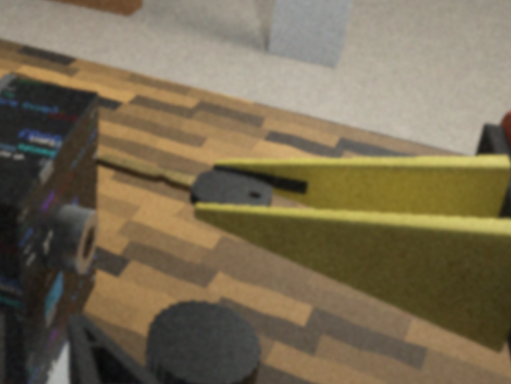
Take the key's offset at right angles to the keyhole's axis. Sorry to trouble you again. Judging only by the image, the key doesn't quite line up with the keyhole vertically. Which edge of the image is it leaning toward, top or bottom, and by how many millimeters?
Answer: Top, 29 mm

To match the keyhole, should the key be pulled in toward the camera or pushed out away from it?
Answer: Pushed out

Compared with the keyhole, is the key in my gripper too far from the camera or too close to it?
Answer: It's too close to the camera.

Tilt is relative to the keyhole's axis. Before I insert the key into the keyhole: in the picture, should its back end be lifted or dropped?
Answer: Lifted

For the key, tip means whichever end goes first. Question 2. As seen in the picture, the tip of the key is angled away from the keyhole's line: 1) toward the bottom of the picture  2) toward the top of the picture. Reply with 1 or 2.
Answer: 2

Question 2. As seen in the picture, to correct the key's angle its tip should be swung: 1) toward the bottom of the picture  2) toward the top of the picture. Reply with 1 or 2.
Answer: 1
